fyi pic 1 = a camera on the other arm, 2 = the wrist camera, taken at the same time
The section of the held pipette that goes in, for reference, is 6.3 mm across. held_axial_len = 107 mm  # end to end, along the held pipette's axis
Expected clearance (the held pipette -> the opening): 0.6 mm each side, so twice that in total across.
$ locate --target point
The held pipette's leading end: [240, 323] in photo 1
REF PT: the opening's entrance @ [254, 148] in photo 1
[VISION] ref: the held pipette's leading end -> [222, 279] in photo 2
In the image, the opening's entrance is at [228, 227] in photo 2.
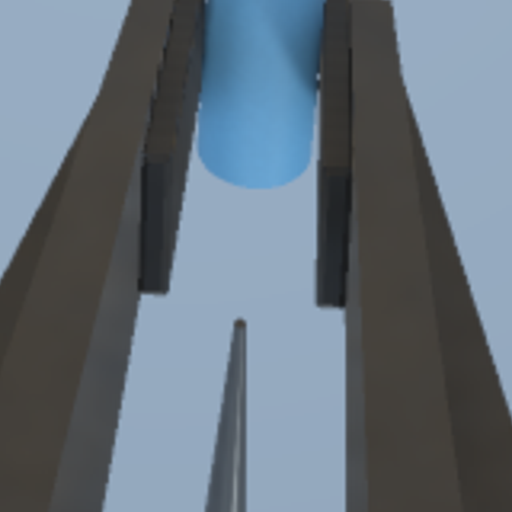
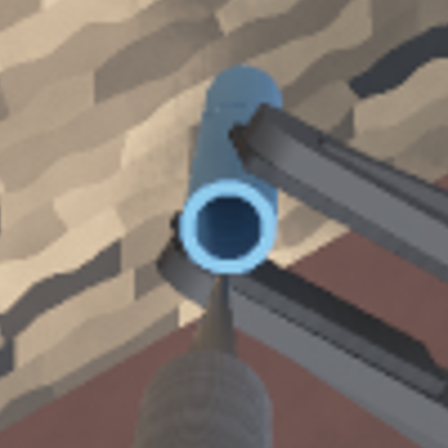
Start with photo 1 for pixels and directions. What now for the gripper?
It's lined up and straight, so slide it straight in.
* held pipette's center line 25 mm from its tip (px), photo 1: [226, 501]
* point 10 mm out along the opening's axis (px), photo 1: [247, 230]
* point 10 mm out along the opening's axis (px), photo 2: [225, 250]
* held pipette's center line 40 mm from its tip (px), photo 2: [207, 399]
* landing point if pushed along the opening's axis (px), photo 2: [228, 227]
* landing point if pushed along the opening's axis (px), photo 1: [254, 148]
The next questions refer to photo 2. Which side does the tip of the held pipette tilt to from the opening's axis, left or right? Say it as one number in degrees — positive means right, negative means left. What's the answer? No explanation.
0
